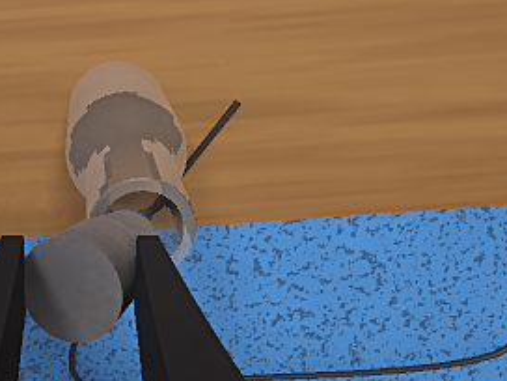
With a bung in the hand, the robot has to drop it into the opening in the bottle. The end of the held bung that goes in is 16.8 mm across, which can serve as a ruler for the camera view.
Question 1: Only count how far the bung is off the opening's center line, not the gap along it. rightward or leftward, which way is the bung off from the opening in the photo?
leftward
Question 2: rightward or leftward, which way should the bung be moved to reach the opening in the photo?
rightward
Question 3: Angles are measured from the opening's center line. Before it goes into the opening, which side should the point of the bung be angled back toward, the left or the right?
It should be angled back toward the left.
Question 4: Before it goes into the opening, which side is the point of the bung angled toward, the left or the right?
It's angled toward the right.
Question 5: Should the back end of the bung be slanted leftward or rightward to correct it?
It should be slanted rightward.
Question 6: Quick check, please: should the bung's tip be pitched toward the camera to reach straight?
Yes
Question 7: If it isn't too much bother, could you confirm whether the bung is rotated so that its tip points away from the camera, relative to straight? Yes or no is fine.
Yes
